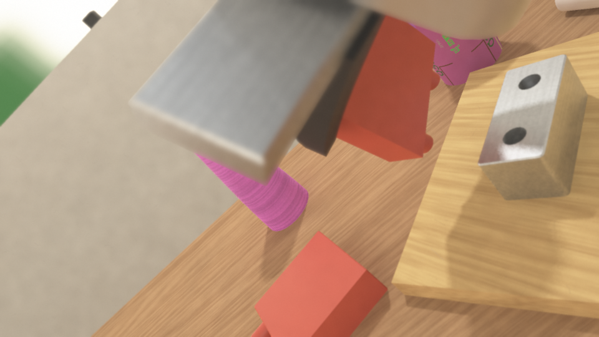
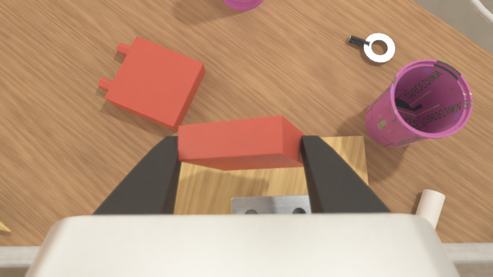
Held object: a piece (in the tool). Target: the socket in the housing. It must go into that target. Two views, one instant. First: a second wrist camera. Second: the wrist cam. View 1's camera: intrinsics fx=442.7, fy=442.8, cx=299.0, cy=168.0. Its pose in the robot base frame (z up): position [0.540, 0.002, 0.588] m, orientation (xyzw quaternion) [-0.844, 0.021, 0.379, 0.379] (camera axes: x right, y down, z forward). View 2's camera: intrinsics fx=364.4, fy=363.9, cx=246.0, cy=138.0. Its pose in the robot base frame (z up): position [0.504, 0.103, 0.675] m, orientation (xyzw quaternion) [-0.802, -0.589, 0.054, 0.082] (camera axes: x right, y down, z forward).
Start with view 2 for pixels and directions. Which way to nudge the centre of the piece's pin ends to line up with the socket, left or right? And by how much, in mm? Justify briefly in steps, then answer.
Tip at [270, 156], socket at [275, 215]
Gap along the axis ≈ 7.7 mm
Pushed straight in, it lands at [269, 159]
Its miss has a component of 4.8 px left
Scale that way ≈ 2.09 px/mm
Offset = 4.8 / 2.09 = 2.3 mm
Answer: 2.3 mm right
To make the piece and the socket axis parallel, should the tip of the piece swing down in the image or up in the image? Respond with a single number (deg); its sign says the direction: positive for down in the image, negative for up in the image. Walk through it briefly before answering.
Tip at [270, 156]
30 mm back along its center line: [247, 147]
If it were straight, that would be at [276, 145]
The difference has a component of 1.1 px down in the image
At about 2.55 px/mm, that's 1.1 / 2.55 = 0.4 mm
Its tail end leans asin(0.4 / 30) = 1° that way, so its tip points up in the image
Answer: 1
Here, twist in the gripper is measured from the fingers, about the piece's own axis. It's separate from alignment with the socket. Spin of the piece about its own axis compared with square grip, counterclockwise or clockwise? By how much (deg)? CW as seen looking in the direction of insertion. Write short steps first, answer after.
Across its tip, its midline runs from [270, 150] to [271, 163]
Square in the fingers, that would run from [270, 150] to [271, 163]
So it's rolled about 0°
Answer: 0°
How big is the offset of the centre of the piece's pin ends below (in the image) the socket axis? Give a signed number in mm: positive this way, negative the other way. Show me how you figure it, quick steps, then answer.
Tip at [270, 156], socket at [275, 215]
Gap along the axis ≈ 7.7 mm
Pushed straight in, it lands at [269, 159]
Its miss has a component of 56.7 px up in the image
Scale that way ≈ 2.11 px/mm
Offset = 56.7 / 2.11 = 26.9 mm
Answer: -26.9
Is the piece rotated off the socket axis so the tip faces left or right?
right
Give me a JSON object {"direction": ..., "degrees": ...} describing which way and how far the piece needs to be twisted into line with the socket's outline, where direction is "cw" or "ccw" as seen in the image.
{"direction": "ccw", "degrees": 2}
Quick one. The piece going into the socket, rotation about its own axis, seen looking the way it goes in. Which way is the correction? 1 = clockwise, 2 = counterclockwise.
2
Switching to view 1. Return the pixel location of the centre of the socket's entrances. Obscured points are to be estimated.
[522, 107]
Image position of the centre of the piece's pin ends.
[429, 113]
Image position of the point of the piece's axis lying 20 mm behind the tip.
[390, 89]
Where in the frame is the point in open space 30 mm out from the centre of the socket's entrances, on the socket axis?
[472, 31]
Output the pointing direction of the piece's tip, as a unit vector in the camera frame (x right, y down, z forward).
[0.77, 0.29, 0.57]
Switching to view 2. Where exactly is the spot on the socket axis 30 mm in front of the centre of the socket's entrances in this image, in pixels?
[282, 216]
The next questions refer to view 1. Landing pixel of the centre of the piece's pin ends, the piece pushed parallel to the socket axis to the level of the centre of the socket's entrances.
[441, 128]
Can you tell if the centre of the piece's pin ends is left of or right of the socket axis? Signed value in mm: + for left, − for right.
22.8
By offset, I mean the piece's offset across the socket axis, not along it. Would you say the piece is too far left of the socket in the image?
Yes
